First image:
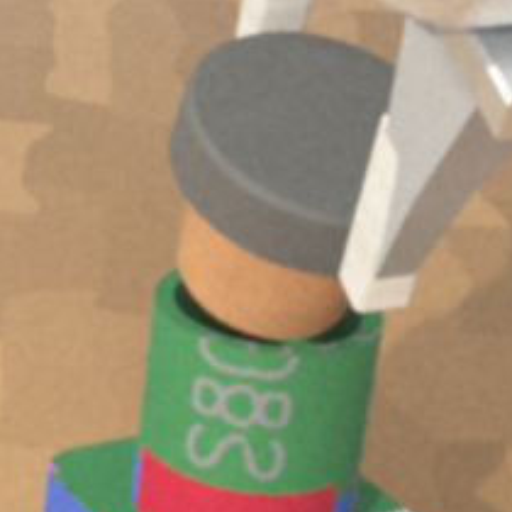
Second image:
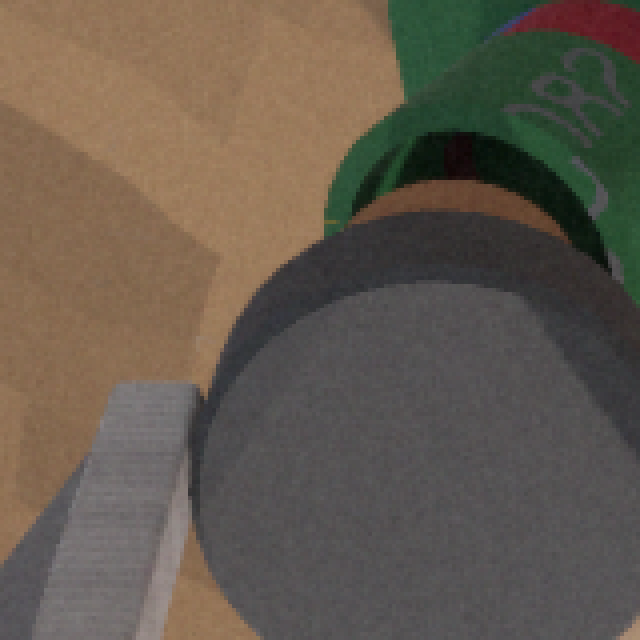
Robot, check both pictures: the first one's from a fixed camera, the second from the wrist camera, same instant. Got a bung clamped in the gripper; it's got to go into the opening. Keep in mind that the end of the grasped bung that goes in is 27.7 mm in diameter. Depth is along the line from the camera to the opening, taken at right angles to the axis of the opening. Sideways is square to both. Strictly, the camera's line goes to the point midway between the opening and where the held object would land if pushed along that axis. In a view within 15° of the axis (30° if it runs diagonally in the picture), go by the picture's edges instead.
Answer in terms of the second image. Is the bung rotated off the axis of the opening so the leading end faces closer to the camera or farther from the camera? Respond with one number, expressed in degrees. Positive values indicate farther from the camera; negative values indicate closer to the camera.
15

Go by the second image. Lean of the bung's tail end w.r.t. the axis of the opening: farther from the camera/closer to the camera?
closer

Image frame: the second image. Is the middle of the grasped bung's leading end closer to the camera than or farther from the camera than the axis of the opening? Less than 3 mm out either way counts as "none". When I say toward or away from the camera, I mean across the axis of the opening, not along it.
none

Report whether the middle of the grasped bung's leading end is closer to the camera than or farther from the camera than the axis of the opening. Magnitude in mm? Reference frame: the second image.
farther, 1 mm

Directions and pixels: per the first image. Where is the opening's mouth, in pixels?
[269, 304]

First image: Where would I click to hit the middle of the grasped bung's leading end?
[264, 271]

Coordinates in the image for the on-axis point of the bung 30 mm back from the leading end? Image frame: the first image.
[325, 121]

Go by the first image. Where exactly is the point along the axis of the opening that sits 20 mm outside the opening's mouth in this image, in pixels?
[286, 177]

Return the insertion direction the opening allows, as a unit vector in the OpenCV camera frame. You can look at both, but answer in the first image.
[-0.11, 0.92, 0.37]

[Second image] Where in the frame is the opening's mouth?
[476, 268]

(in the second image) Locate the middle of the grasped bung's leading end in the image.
[452, 306]

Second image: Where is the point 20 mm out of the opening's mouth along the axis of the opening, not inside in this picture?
[379, 369]

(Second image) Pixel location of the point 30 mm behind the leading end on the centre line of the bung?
[437, 497]

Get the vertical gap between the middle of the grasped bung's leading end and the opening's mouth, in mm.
5 mm

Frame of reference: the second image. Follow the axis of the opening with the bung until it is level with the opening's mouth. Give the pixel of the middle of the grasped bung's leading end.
[475, 281]

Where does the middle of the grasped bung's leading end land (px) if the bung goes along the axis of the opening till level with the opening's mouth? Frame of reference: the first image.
[259, 304]

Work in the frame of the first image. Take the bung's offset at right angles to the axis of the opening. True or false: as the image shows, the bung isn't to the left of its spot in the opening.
False
